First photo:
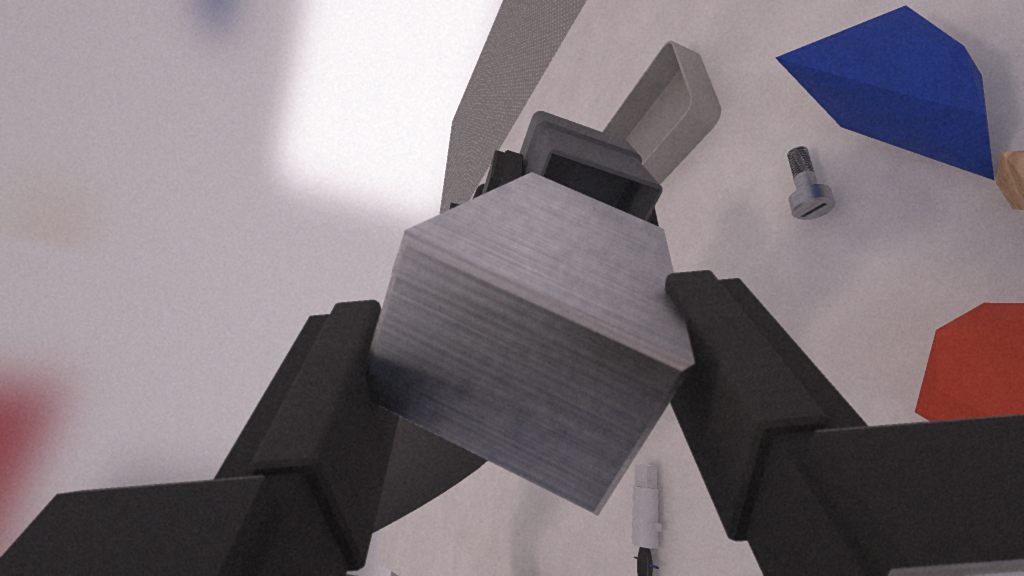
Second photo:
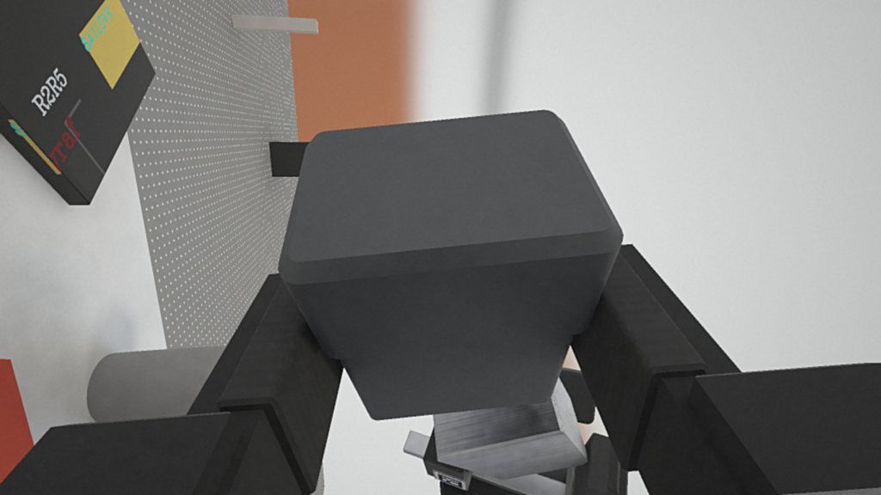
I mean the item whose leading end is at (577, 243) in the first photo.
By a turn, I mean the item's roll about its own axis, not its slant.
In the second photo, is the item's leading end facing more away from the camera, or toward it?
Toward
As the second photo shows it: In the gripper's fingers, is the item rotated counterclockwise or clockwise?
Counterclockwise
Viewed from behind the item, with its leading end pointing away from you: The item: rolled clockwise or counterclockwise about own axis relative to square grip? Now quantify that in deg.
Clockwise, 26°
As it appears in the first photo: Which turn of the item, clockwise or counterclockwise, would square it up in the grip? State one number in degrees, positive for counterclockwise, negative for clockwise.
26
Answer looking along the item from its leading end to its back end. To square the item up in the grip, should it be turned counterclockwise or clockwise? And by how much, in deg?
Clockwise, 26°
